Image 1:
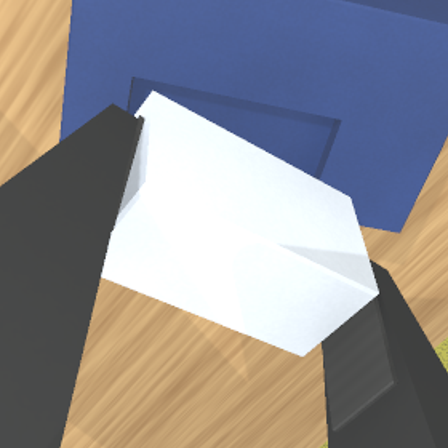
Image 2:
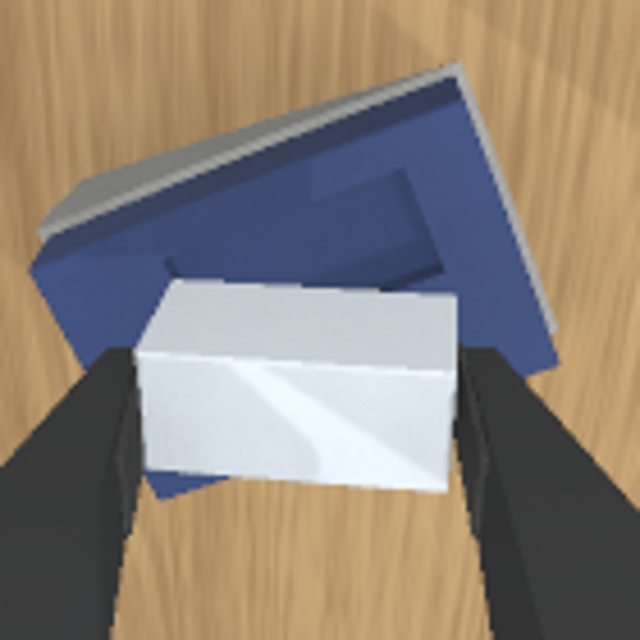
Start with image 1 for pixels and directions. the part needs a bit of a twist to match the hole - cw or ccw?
ccw
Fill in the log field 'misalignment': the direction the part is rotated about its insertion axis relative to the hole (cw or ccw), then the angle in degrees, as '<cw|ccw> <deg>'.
cw 23
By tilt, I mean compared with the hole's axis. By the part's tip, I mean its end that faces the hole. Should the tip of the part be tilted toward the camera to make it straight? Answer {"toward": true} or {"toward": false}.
{"toward": false}
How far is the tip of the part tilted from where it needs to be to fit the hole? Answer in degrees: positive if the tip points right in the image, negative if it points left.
-5°
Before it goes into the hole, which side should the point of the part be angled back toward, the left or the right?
It should be angled back toward the right.
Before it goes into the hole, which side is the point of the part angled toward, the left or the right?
It's angled toward the left.
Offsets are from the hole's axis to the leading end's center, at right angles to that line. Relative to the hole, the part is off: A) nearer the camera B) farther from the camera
A
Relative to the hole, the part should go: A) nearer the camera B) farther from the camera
B
